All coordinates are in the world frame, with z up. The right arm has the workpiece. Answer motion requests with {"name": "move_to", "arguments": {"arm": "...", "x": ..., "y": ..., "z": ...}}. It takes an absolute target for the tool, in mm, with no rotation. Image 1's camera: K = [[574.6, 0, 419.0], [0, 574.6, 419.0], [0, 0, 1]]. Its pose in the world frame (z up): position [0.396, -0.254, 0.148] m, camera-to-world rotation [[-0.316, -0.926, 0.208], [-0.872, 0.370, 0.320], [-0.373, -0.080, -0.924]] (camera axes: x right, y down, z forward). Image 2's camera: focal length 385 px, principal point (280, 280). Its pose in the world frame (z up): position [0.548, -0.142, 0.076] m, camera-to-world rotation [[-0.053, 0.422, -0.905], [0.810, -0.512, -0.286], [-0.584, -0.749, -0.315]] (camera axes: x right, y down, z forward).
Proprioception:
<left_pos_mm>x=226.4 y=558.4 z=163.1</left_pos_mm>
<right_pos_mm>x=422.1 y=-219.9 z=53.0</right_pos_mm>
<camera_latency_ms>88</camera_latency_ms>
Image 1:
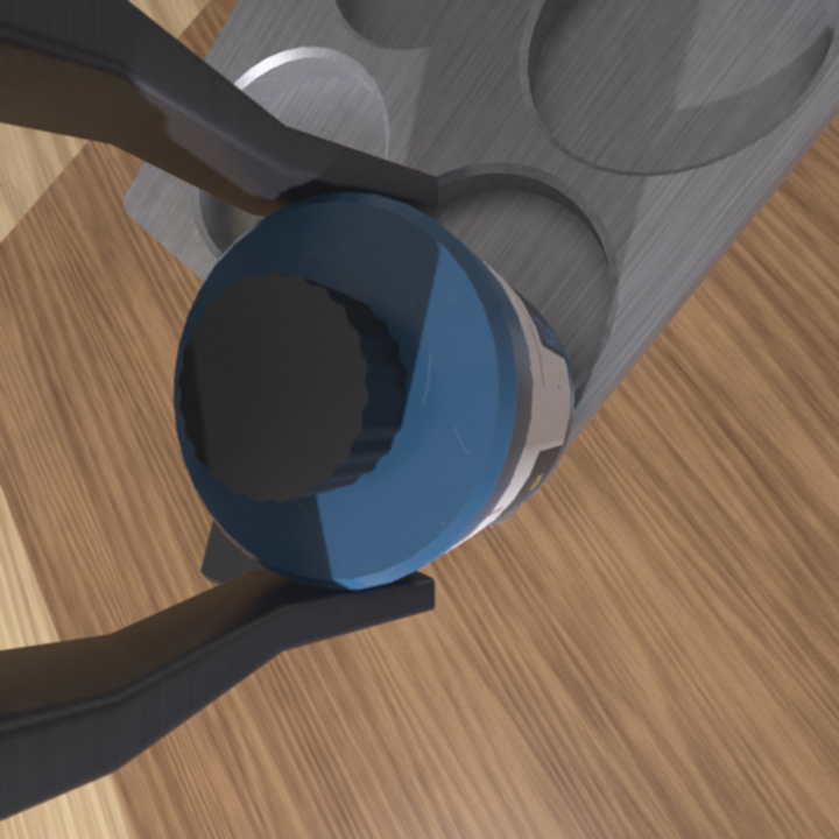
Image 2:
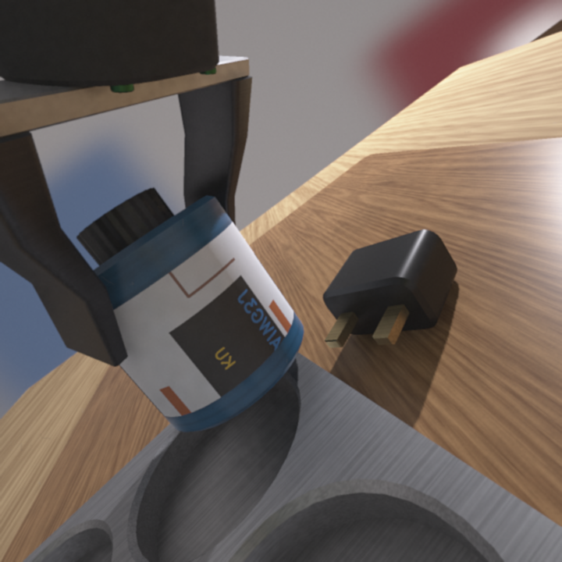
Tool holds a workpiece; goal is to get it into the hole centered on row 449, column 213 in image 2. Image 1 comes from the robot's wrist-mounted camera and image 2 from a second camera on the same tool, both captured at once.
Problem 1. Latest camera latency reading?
88 ms
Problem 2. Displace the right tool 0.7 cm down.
{"name": "move_to", "arguments": {"arm": "right", "x": 422.1, "y": -219.9, "z": 46.0}}
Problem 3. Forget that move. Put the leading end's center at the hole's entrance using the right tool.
{"name": "move_to", "arguments": {"arm": "right", "x": 447.3, "y": -232.9, "z": 45.5}}
